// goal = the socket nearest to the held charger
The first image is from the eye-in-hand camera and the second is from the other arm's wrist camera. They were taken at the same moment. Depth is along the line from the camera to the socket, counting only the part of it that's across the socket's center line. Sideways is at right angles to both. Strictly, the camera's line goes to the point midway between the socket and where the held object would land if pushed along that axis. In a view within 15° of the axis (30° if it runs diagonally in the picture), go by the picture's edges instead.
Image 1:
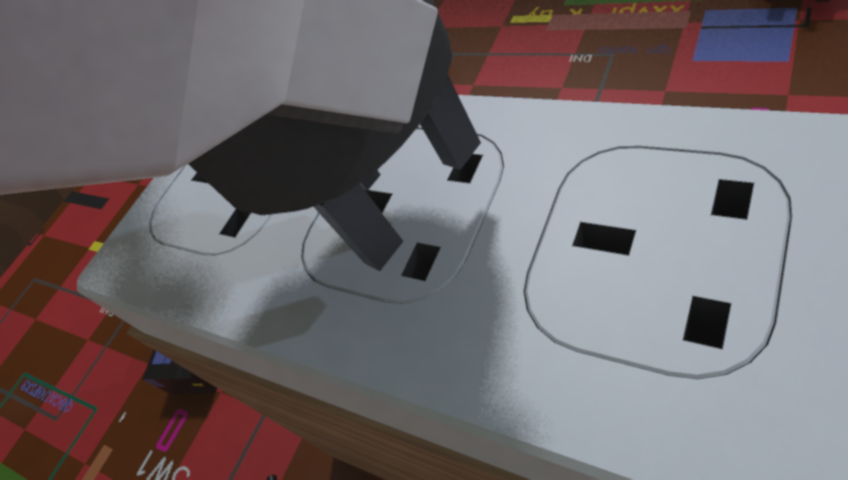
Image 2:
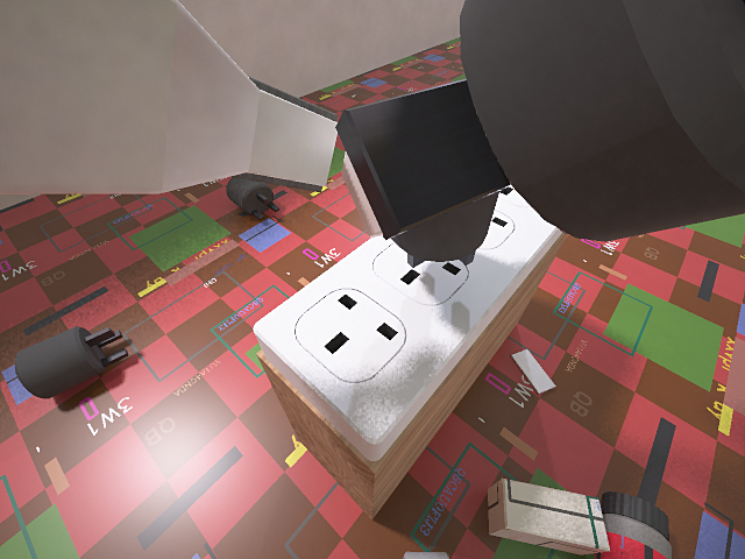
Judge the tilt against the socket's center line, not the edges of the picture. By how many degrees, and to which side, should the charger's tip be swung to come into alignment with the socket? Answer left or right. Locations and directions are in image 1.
5 degrees, left
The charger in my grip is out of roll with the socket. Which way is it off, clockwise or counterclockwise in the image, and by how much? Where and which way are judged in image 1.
Clockwise, by 15°.
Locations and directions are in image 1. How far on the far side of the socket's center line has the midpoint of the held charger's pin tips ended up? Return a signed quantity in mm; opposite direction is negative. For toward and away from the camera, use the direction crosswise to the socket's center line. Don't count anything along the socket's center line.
-3.7
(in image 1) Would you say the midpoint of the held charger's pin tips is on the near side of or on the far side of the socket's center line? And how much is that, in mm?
near side, 3.7 mm
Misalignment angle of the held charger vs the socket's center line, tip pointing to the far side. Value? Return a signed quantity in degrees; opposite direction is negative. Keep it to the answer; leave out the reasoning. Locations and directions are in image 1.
-5
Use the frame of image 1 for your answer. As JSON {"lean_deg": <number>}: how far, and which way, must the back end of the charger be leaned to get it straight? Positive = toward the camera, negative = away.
{"lean_deg": 5}
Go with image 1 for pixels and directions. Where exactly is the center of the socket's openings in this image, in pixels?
[400, 205]
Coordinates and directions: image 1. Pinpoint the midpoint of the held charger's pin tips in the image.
[388, 189]
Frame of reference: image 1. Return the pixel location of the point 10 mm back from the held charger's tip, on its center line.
[360, 150]
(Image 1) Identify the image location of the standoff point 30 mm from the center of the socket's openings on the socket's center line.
[334, 86]
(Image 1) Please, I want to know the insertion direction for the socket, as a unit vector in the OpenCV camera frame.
[0.31, 0.54, 0.78]
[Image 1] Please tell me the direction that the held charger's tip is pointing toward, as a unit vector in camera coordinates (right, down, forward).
[0.42, 0.55, 0.72]
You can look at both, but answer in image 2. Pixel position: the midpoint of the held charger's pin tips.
[430, 254]
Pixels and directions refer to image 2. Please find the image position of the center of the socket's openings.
[420, 267]
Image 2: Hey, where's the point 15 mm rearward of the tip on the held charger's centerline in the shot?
[433, 230]
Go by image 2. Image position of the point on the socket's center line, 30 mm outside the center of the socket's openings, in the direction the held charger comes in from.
[428, 216]
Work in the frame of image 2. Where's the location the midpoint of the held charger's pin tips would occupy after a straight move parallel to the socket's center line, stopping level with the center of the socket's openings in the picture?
[428, 268]
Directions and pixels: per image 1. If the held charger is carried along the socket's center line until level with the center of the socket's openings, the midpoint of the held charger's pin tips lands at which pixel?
[405, 219]
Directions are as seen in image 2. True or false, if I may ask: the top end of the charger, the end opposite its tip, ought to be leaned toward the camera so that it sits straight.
False
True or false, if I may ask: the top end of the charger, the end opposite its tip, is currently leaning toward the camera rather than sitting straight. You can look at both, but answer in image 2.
True
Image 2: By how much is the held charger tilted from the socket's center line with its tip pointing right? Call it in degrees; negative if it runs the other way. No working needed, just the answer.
3
